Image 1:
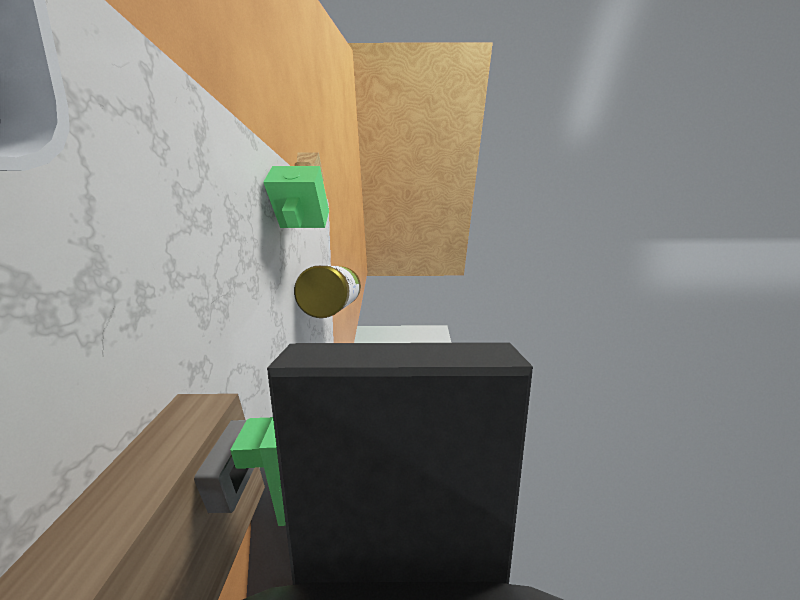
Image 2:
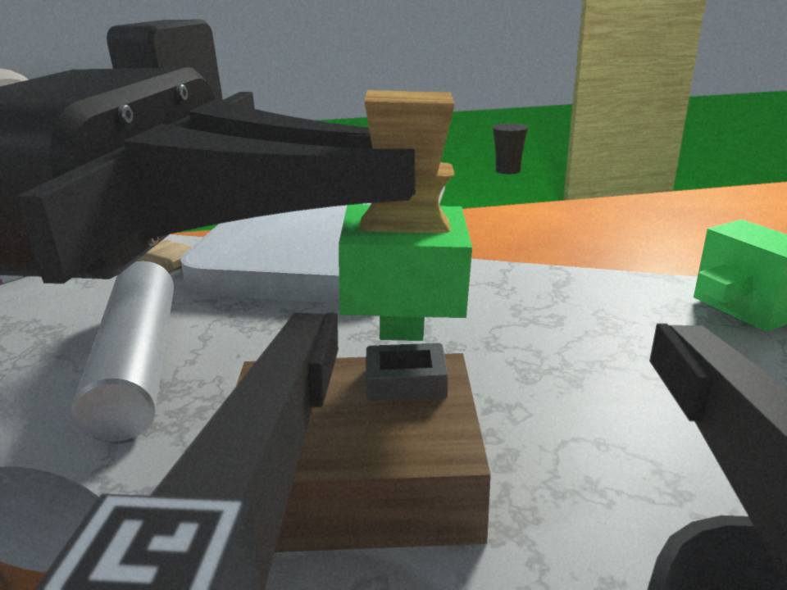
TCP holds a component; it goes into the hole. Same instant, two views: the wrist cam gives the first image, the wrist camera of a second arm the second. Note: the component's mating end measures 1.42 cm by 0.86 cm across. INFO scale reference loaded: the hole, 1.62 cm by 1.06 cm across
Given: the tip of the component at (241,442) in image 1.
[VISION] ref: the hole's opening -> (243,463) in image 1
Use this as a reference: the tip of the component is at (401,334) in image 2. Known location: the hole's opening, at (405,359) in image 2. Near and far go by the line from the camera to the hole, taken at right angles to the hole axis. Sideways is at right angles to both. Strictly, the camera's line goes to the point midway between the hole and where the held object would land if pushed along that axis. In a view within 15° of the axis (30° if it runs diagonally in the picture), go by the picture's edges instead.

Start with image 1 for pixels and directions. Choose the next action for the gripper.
Tilt the component's back end 2° toward the bottom of the picture and 2° nearer to the camera, pivoting on its leading end. Move the component 6.9 mm toward the bottom of the picture and 9.9 mm further from the camera. Then push it straight in.
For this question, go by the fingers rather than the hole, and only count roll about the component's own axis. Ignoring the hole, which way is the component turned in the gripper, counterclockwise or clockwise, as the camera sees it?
It's turned counterclockwise in the gripper.
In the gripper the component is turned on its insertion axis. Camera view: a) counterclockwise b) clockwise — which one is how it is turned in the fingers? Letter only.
a
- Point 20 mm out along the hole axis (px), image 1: (296,462)
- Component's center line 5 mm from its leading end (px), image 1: (255,441)
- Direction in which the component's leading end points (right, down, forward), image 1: [-1.00, 0.03, -0.06]
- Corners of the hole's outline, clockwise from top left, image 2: (379,351), (430,349), (432,367), (379,369)
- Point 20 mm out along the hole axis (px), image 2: (404,303)
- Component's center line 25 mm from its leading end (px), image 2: (403,264)
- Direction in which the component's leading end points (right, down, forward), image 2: [-0.02, 0.89, 0.45]
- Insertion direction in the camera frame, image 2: [0.03, 0.89, 0.45]
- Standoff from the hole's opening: 2.3 mm
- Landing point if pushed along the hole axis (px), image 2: (401,340)
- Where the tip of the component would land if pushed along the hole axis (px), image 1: (235,442)
